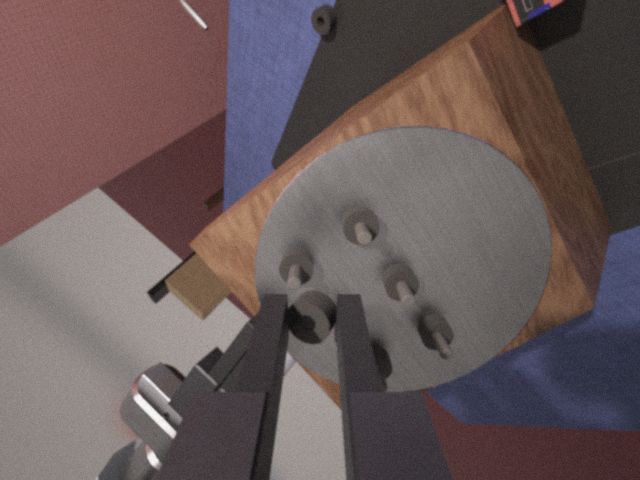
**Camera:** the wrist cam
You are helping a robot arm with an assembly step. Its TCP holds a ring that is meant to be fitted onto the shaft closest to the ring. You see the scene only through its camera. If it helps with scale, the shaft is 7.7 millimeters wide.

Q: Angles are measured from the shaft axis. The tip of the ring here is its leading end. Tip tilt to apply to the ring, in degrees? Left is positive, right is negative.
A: +21°
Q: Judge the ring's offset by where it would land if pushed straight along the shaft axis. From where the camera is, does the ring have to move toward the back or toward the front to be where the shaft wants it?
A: back
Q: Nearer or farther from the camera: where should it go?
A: farther
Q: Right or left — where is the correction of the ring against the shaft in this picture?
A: Left
